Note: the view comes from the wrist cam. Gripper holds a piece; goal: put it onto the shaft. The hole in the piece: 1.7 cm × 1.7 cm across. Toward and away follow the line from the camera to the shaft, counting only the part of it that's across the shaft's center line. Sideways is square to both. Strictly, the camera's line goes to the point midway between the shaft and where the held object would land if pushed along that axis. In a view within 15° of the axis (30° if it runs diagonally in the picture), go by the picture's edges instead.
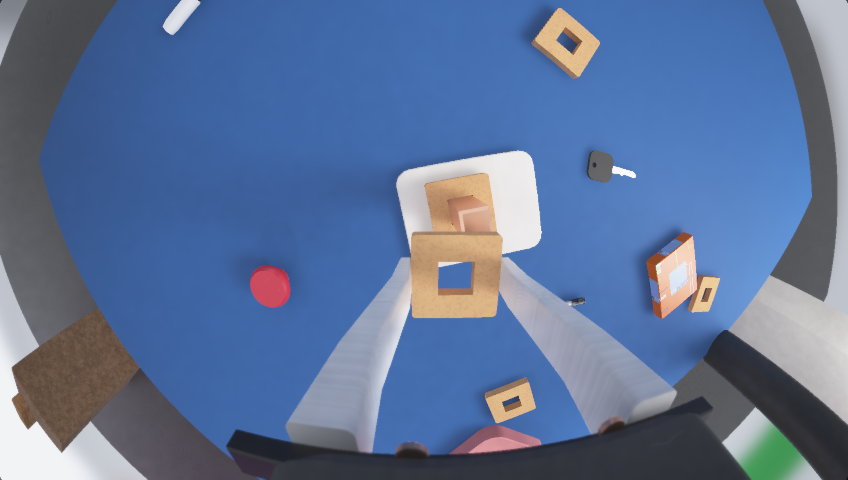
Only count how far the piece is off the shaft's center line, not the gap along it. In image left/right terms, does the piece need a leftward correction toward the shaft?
No
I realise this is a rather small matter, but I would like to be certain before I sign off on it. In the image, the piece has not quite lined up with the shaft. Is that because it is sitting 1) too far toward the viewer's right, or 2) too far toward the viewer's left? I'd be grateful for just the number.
2
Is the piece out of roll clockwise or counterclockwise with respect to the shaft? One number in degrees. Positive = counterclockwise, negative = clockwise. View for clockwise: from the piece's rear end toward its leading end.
-11
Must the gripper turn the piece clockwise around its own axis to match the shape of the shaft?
No
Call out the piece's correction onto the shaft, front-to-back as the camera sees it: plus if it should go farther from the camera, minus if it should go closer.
-13 mm
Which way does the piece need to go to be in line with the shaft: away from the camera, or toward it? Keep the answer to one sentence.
It needs to go toward the camera.
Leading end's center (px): (454, 272)
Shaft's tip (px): (476, 224)
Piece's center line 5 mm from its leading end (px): (455, 276)
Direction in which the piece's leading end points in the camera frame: [0.00, -0.26, 0.97]
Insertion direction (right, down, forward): [-0.03, -0.25, 0.97]
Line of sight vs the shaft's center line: 17°
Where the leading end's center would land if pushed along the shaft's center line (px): (452, 267)
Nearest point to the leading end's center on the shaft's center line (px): (480, 227)
